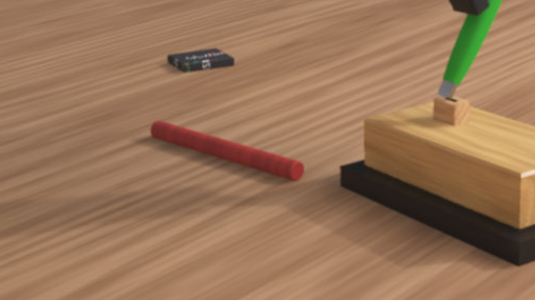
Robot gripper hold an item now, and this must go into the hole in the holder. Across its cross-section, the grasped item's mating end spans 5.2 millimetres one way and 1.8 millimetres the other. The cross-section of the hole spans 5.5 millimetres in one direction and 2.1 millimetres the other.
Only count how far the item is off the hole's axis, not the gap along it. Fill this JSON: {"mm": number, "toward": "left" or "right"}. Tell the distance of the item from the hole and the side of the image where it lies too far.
{"mm": 2.4, "toward": "left"}

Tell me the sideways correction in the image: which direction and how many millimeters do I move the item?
Right, 2.4 mm

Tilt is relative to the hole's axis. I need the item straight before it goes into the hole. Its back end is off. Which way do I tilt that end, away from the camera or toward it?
Toward the camera.

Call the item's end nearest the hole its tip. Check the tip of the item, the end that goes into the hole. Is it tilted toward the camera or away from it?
Toward the camera

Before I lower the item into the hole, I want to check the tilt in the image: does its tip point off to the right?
No

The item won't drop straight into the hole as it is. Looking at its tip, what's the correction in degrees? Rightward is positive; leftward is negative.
+24°
